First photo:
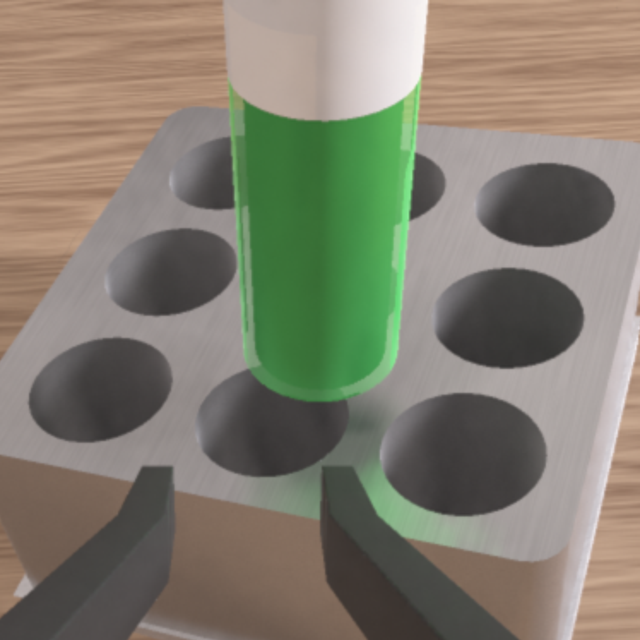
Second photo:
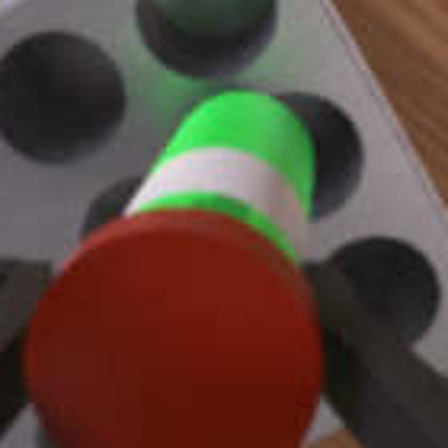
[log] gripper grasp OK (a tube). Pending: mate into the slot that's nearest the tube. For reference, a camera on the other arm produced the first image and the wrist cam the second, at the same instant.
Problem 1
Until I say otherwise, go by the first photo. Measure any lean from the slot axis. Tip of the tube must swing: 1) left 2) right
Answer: 2
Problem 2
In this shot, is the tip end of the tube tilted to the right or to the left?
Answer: It's tilted to the left.
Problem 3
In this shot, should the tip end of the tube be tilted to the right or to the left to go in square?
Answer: It should be tilted to the right.
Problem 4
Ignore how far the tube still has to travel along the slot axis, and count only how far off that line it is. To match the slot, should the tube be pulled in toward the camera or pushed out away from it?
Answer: Pulled in
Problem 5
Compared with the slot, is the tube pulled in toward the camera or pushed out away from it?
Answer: Pushed out
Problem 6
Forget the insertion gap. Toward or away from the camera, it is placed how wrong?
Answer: Too far away from the camera
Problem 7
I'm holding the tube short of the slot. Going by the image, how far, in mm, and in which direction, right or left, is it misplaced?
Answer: 11.2 mm, right
